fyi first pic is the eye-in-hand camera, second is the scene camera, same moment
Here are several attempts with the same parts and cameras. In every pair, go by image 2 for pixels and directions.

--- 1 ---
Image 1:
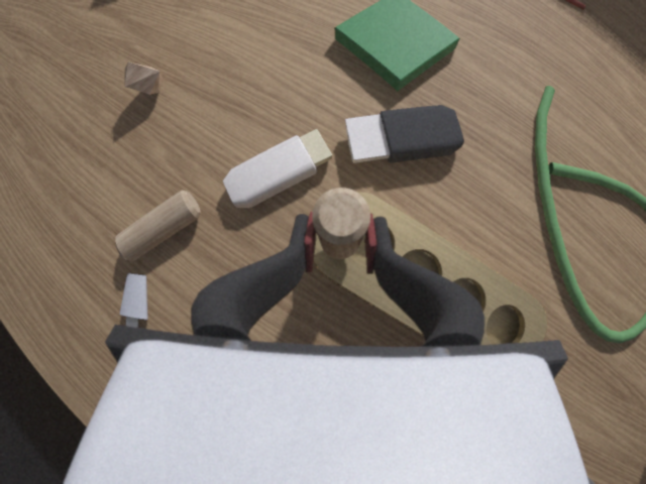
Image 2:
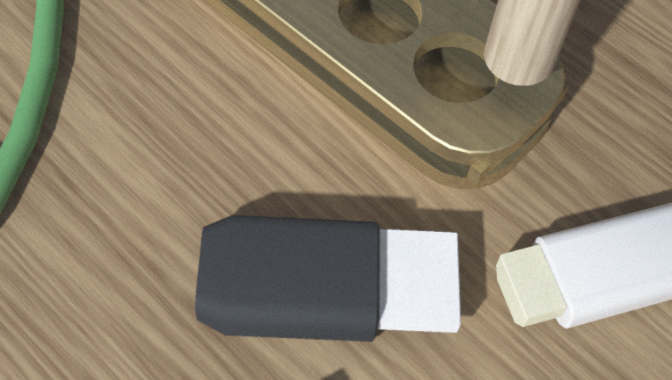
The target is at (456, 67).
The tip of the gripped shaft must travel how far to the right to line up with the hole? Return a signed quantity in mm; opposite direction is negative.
-12.9
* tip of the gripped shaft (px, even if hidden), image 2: (517, 61)
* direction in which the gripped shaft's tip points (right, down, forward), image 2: [-0.04, 0.49, 0.87]
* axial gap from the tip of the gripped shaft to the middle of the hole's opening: 6.7 mm

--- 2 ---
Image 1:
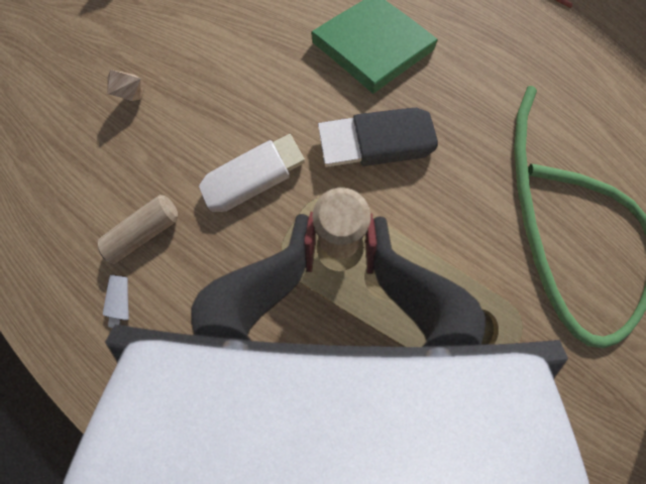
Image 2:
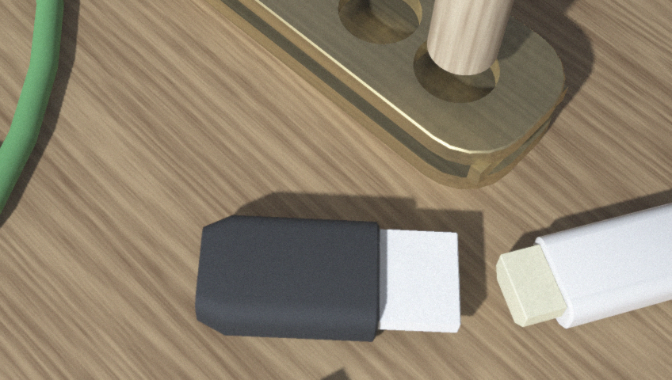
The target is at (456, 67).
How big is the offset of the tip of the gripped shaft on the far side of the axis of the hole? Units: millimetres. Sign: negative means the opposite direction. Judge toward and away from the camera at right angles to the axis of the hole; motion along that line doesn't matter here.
-1.9
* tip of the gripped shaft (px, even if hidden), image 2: (461, 51)
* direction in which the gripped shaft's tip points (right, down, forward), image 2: [-0.04, 0.49, 0.87]
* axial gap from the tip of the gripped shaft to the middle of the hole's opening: 8.3 mm

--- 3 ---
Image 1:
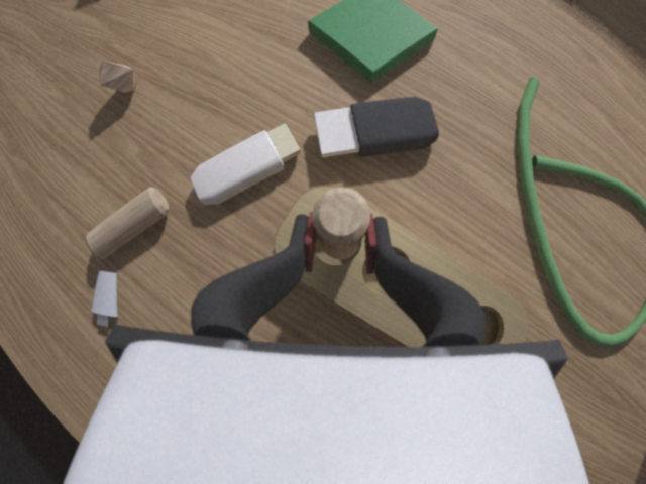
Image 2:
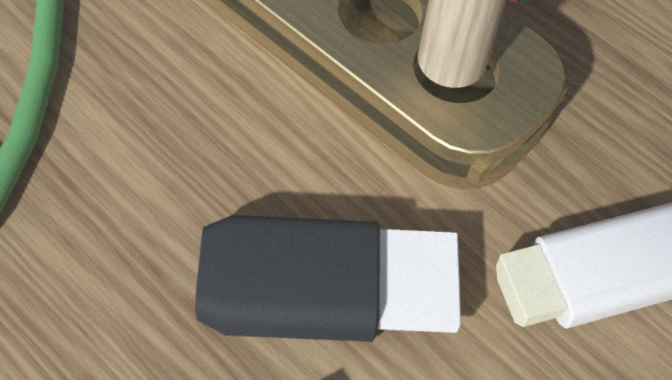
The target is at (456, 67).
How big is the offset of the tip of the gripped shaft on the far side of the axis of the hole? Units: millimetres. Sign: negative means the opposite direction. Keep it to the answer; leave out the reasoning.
0.0
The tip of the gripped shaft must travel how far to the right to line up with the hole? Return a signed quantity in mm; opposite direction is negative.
+1.4
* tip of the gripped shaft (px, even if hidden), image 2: (451, 64)
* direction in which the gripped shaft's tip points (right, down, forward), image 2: [-0.04, 0.49, 0.87]
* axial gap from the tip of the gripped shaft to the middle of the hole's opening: 0.5 mm
